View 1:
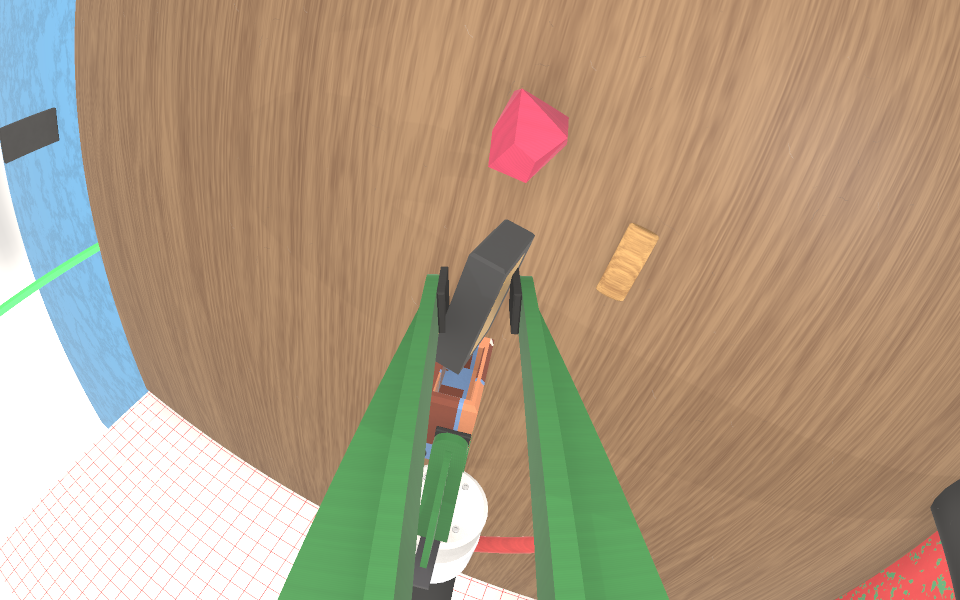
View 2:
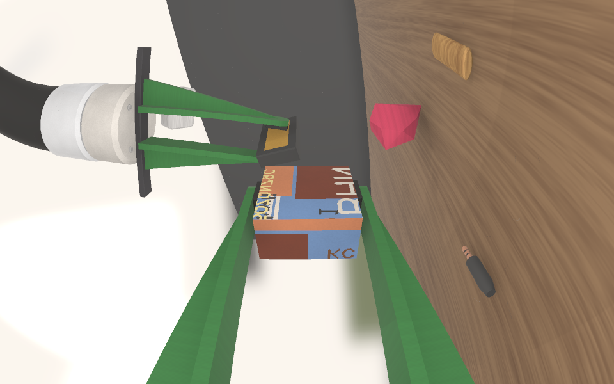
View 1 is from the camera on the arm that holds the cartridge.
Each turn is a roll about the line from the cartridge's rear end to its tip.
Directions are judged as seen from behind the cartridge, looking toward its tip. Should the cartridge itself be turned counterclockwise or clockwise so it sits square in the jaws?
Counterclockwise
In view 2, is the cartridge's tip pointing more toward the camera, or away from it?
Toward
